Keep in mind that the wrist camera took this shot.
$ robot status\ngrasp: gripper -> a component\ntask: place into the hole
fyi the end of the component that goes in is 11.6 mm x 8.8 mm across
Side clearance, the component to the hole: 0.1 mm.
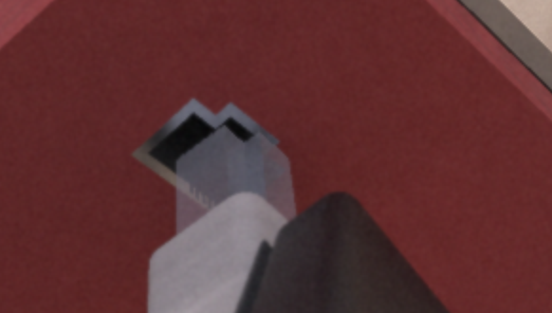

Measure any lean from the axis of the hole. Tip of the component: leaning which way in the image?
Right

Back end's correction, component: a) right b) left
a

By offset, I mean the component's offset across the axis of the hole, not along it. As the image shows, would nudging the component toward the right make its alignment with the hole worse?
Yes

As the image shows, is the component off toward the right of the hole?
Yes

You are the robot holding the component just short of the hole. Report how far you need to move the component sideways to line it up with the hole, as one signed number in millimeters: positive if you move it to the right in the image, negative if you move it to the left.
-3 mm

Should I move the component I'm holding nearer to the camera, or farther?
I should move it nearer.

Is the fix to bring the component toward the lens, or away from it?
Toward the lens, 2 mm.

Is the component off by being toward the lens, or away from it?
Away from the lens, 2 mm.

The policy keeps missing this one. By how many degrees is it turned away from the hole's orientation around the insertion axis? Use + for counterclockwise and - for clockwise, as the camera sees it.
-5°

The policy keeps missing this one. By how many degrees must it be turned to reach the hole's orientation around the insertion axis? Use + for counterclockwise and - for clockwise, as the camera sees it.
5°

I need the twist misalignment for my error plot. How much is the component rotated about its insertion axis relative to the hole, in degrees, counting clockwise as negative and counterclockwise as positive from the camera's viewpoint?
-5°

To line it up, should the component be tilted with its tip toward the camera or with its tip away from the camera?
Tilt it 2° with its tip away from the camera.

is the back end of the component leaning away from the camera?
yes
